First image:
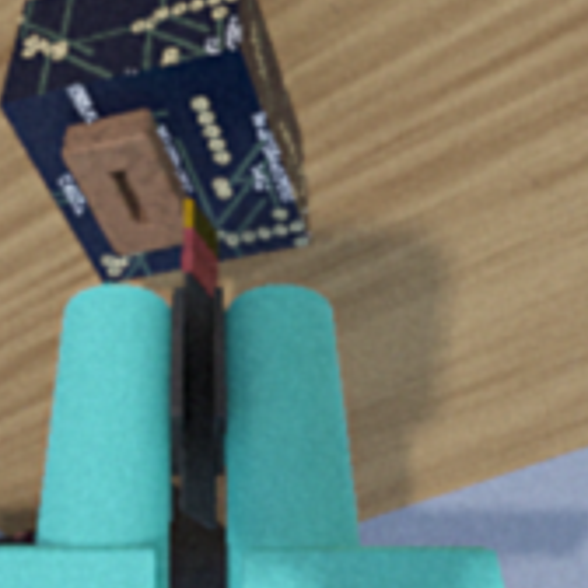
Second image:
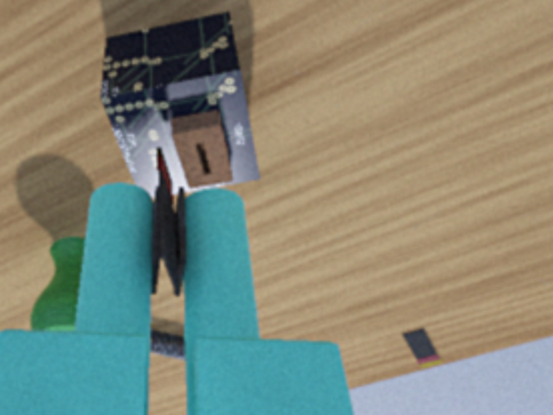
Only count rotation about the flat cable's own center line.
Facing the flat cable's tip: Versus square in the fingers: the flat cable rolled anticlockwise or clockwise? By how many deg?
Clockwise, 20.6°
